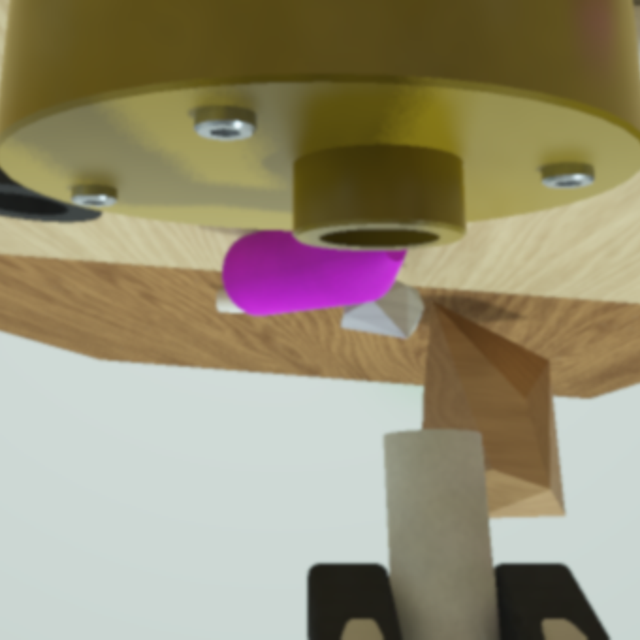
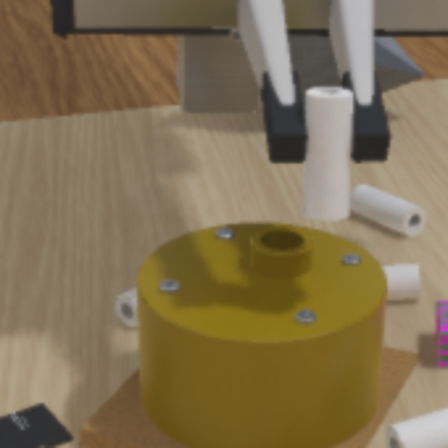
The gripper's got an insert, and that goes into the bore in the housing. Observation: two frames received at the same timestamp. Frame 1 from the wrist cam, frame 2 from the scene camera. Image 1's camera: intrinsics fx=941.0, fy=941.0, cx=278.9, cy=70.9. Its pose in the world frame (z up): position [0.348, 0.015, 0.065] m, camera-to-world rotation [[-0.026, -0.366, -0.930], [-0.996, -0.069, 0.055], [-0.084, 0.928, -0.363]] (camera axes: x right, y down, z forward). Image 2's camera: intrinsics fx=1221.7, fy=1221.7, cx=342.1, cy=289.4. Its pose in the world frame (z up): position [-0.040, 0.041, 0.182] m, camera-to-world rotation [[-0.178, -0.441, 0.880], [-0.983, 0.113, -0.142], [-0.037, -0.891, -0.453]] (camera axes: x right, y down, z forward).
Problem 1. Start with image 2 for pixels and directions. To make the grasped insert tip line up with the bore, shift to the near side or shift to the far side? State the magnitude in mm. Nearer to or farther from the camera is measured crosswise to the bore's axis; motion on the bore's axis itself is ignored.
far side, 22.4 mm
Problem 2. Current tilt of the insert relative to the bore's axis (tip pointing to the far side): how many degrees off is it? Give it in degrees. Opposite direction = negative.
-8
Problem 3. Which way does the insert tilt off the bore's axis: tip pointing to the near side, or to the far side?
near side
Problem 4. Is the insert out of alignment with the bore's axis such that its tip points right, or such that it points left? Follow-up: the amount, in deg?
right, 1°
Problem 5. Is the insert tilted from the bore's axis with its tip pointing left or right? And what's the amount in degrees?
right, 1°
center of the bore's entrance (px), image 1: (379, 238)
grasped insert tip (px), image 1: (431, 435)
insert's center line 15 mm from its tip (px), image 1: (442, 584)
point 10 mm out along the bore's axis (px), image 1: (381, 345)
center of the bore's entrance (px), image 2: (282, 239)
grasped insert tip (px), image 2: (326, 213)
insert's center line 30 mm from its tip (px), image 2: (329, 92)
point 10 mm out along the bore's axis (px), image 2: (283, 206)
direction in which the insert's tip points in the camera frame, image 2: [-0.03, 0.94, 0.35]
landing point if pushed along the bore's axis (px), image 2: (323, 280)
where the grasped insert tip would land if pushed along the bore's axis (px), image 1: (424, 269)
